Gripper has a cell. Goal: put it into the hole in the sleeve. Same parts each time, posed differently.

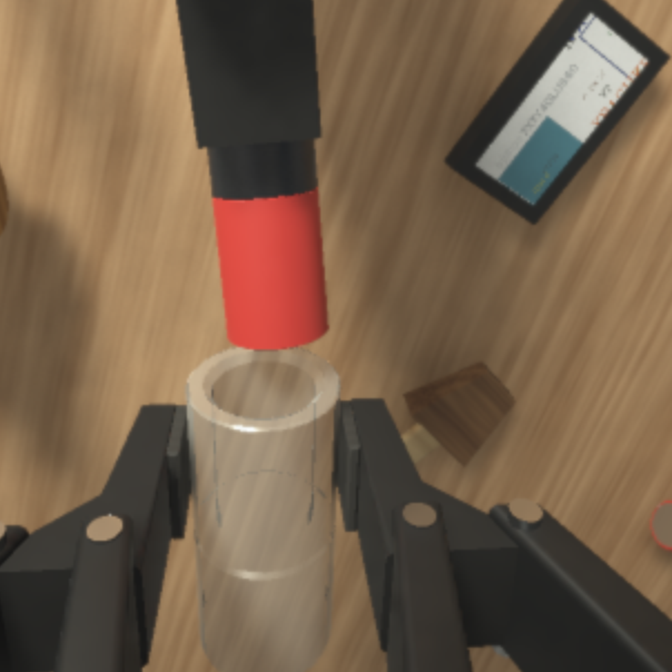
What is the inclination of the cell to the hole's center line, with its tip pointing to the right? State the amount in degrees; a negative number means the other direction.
+5
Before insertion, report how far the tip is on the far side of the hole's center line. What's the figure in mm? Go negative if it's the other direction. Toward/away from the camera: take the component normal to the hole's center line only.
+1.9
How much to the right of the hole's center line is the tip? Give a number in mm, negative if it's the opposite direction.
+2.6
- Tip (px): (278, 332)
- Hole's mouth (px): (264, 381)

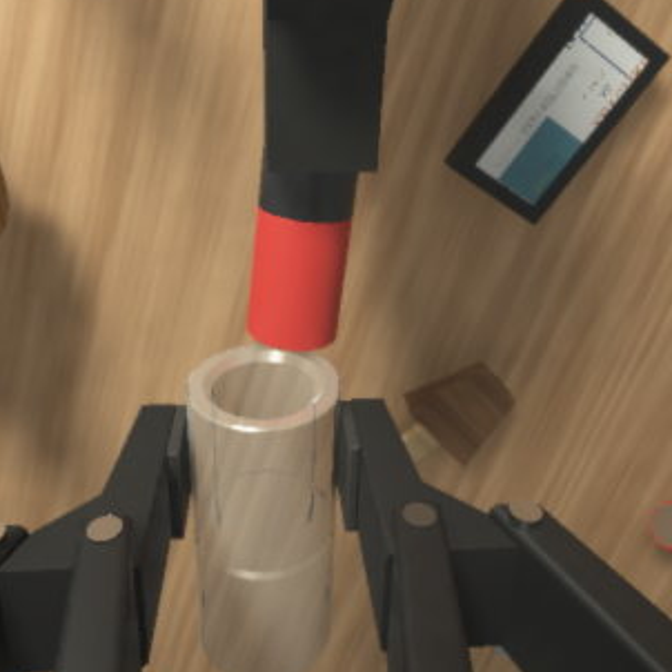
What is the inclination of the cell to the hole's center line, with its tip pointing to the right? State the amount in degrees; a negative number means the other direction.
-6
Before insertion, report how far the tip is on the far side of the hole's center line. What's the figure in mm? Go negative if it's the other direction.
+14.7
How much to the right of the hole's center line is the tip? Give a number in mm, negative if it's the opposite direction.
+5.2
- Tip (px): (291, 331)
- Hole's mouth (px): (264, 381)
